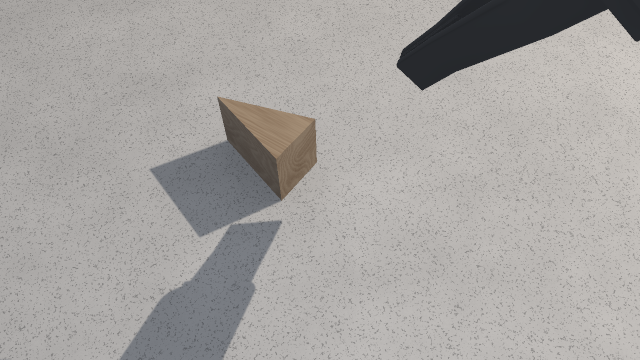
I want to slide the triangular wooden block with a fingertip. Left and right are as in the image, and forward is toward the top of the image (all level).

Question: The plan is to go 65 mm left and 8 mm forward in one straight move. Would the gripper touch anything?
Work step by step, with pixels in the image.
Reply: Path of the gripper's tip: (413, 69) to (286, 60)
Height above the table: 77 mm to 77 mm
Nothing is in the way.
Answer: No
